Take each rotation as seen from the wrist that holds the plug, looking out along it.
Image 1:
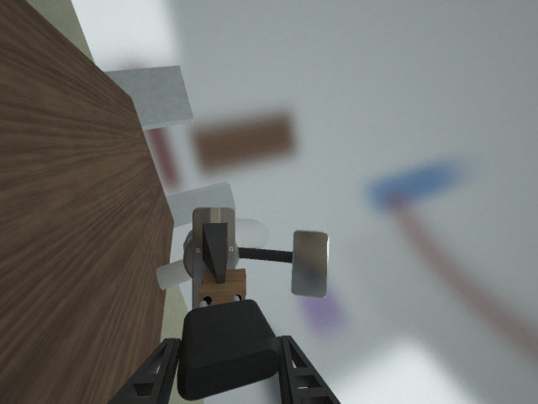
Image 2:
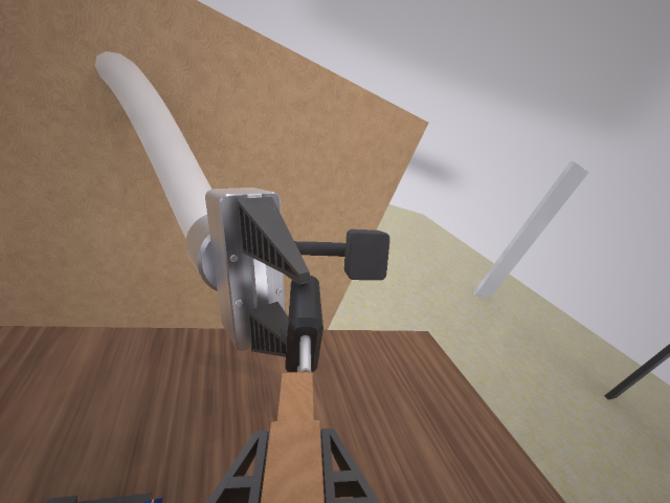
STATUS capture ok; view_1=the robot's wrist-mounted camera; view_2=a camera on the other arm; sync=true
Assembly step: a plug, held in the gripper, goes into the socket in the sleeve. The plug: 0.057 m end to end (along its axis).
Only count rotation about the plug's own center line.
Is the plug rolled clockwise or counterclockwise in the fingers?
Counterclockwise
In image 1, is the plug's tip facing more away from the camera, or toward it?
Away
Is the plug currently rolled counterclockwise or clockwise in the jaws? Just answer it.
Counterclockwise
